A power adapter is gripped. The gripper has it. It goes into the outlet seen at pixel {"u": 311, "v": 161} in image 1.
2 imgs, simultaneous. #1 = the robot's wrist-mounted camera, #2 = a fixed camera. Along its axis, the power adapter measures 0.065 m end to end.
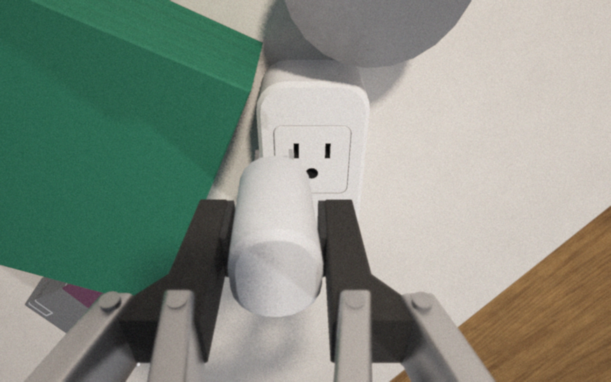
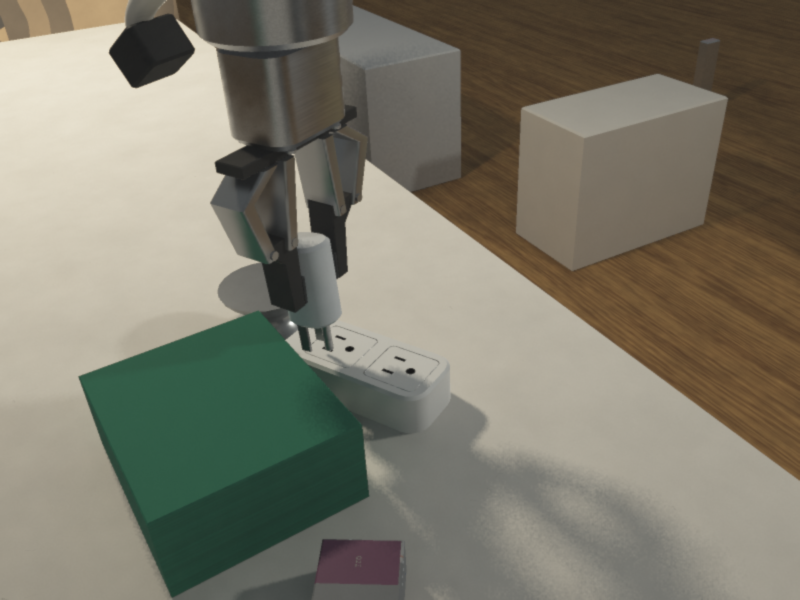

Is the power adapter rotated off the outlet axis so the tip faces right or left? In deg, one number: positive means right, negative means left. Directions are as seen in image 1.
-3

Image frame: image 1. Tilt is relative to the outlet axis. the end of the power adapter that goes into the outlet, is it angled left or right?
left

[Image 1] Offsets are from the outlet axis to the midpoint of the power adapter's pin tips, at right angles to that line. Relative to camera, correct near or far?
Far

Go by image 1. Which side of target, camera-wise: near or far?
Near.

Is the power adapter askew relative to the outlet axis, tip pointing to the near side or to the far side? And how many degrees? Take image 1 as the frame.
far side, 7°

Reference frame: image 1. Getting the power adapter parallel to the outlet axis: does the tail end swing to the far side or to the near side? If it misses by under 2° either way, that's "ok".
far side
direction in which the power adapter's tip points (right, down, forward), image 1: [-0.06, -0.48, 0.87]
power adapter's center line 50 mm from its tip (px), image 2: (306, 266)
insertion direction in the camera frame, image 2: [0.05, 0.83, 0.55]
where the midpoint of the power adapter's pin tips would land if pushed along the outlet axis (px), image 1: (275, 157)
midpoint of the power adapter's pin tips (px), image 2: (321, 347)
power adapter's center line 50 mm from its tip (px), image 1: (275, 245)
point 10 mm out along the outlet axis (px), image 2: (339, 332)
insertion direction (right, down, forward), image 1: [0.00, -0.59, 0.81]
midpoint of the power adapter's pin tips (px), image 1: (274, 168)
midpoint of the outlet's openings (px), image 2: (341, 346)
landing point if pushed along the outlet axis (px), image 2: (323, 358)

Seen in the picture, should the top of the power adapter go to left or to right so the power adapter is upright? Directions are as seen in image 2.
right

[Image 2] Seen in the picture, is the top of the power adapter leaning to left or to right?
left

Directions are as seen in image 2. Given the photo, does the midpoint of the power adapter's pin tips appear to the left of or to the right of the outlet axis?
left

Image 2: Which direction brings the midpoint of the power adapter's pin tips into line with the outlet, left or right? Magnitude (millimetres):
right, 11.2 mm
